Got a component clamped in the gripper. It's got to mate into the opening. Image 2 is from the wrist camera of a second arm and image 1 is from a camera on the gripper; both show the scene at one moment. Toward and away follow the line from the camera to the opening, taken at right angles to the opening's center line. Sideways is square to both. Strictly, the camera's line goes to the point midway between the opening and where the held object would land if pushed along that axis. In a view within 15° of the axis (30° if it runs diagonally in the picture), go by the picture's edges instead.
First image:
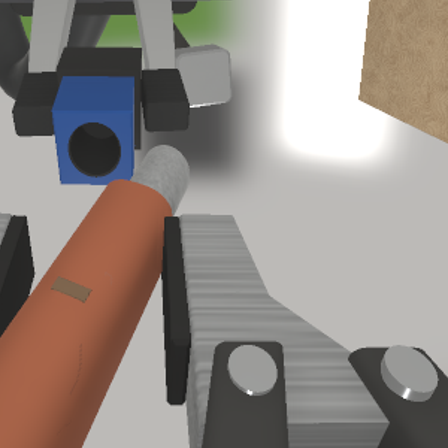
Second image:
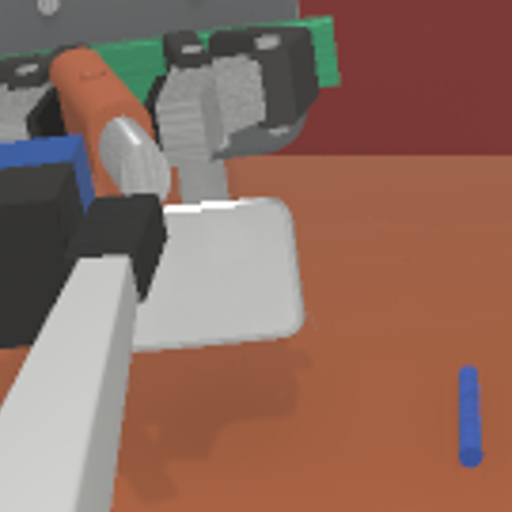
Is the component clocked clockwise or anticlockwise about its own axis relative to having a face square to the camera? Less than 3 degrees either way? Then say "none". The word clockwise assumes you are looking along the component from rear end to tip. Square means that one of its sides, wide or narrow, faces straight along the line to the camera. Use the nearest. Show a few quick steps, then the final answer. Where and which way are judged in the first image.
Across its tip, its midline runs from [146, 164] to [189, 176]
Square to the camera, that would run from [147, 158] to [187, 181]
So it's rolled about 20° anticlockwise
So: Anticlockwise

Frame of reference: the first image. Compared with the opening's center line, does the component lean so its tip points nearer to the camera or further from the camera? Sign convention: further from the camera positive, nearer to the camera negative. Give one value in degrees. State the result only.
-4

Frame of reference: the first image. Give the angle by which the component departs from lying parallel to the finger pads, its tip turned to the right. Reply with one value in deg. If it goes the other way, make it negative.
23

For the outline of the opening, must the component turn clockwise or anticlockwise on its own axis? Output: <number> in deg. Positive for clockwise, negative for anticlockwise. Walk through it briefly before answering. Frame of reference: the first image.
Across its tip, its midline runs from [146, 164] to [189, 176]
Matched to the opening, that would run from [146, 164] to [189, 176]
So it's rolled about 0°
So: 0

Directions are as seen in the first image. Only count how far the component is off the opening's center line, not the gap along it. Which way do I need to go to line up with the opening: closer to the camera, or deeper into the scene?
Deeper into the scene.

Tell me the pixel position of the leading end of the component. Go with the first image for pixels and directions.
[167, 170]

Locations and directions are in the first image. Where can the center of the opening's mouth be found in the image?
[94, 150]

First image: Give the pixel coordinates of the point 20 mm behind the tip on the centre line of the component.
[120, 254]

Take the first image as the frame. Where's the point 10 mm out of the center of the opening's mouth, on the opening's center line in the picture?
[89, 183]

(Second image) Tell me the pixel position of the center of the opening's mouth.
[47, 194]

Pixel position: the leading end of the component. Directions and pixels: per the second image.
[145, 177]

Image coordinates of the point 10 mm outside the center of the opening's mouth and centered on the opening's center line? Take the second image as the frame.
[59, 169]

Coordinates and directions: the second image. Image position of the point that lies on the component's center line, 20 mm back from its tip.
[114, 136]

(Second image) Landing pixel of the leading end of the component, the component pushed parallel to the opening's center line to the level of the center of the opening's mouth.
[138, 201]

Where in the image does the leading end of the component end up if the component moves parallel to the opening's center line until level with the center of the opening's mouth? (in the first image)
[165, 140]
